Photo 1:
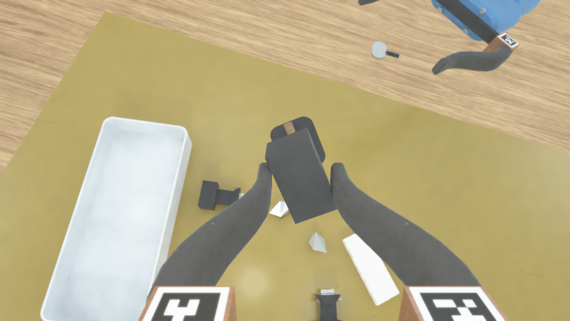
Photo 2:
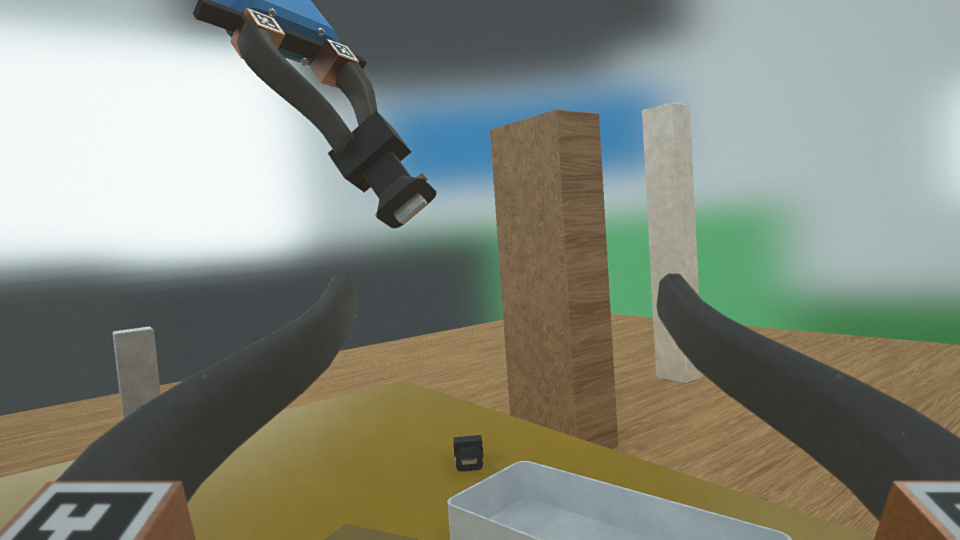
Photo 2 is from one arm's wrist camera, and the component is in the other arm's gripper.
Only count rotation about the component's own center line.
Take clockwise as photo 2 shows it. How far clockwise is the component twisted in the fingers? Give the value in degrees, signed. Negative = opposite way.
22.3

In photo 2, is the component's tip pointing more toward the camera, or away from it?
toward

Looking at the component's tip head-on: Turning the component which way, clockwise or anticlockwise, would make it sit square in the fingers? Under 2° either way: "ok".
anticlockwise

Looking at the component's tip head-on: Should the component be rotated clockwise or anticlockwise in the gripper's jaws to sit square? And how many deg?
22.3° anticlockwise
